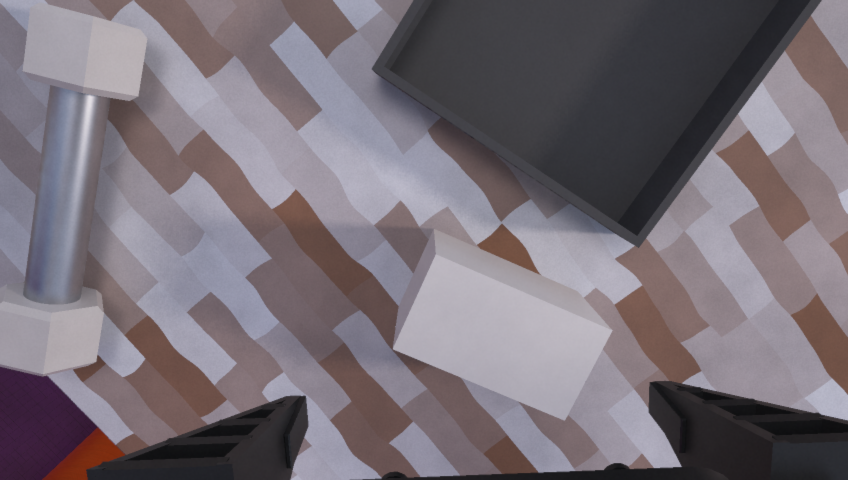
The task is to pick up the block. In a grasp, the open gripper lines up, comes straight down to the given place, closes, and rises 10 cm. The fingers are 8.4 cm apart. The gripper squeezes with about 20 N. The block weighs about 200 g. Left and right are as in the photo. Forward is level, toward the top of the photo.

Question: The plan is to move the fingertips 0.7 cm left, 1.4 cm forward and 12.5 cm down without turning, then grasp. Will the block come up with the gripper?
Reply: No.

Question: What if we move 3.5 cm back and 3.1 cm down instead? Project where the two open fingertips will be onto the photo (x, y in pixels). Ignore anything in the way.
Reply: (330, 467) and (603, 457)

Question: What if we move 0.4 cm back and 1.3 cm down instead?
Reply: (317, 400) and (629, 388)

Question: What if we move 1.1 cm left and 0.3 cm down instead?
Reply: (264, 405) and (599, 391)

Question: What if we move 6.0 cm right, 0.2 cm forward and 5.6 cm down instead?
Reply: (515, 326) and (766, 316)

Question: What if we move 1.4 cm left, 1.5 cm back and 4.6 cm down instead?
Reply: (293, 388) and (551, 378)

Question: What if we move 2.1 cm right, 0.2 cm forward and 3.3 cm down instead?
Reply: (399, 351) and (680, 339)

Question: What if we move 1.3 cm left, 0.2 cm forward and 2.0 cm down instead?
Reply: (273, 371) and (575, 359)

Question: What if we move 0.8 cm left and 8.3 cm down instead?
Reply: (327, 307) and (547, 298)
